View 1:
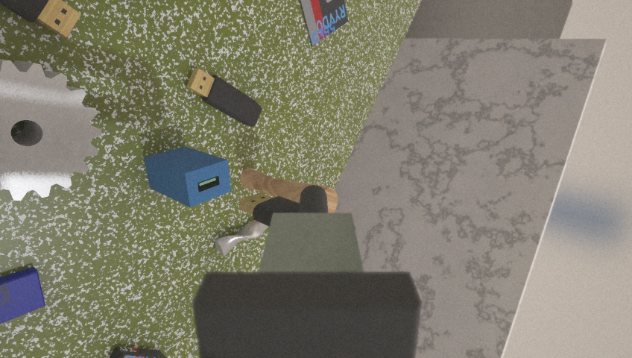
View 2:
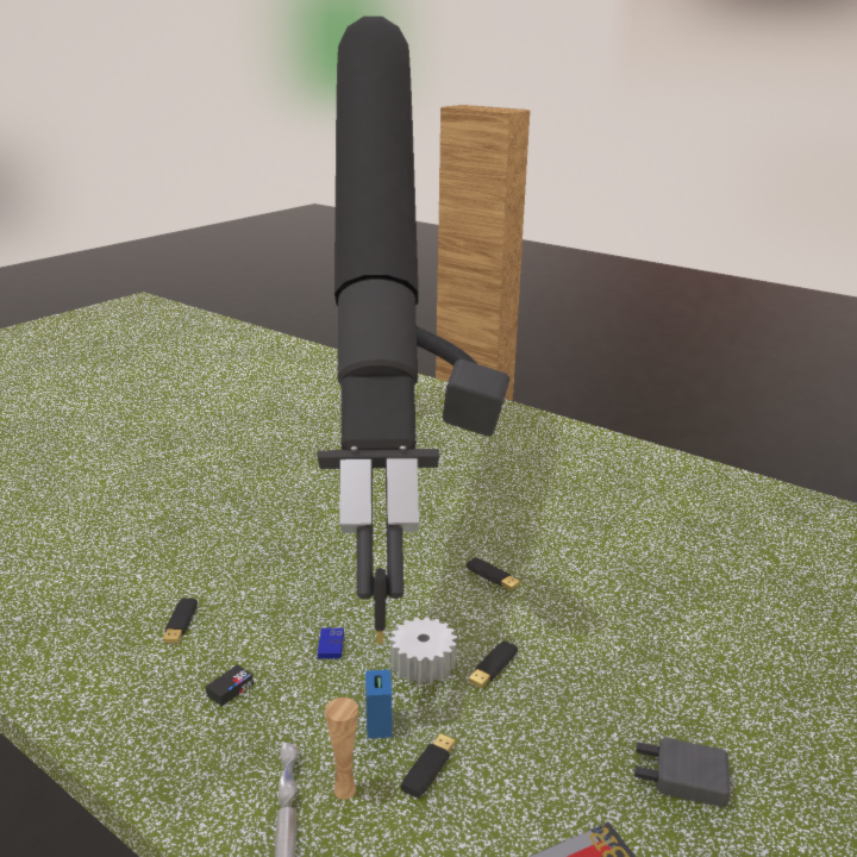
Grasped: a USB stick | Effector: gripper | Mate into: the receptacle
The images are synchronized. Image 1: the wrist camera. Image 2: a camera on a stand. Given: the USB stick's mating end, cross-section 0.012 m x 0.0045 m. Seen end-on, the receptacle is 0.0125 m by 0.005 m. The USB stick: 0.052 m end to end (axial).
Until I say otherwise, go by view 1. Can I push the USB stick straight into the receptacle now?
No. Swing the USB stick's rear end 2 degrees away from the camera, pivoting on its leading end. Shift the USB stick 3.4 mm away from the camera. Then guide it straight in.
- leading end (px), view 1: [250, 200]
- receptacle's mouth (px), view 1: [208, 183]
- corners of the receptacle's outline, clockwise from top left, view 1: [197, 182], [218, 175], [219, 184], [198, 192]
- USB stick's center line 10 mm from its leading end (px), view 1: [264, 206]
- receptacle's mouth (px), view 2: [378, 681]
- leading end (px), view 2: [379, 638]
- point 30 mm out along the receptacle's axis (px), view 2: [377, 647]
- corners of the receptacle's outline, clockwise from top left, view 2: [374, 675], [381, 675], [381, 687], [374, 688]
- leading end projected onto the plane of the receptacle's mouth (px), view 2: [380, 678]
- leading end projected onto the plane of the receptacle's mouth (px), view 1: [203, 182]

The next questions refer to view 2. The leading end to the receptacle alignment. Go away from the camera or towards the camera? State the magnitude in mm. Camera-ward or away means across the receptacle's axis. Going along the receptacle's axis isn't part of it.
3.0 mm towards

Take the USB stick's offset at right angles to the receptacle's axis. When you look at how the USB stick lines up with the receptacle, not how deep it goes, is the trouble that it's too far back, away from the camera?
Yes
